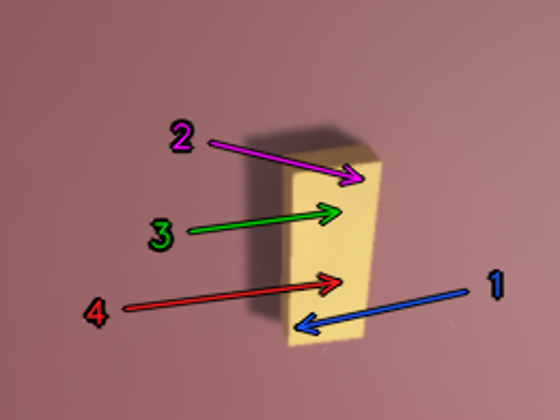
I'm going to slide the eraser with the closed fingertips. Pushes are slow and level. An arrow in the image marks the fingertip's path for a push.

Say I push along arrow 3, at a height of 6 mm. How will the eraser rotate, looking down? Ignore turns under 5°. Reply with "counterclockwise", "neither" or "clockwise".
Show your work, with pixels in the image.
The push goes from [190, 231] to [338, 212].
In the image, it goes mostly right.
The center of mass is at [325, 251].
The push's line passes above the center of mass.
Pushing right, above the center of mass, turns it clockwise.
Answer: clockwise
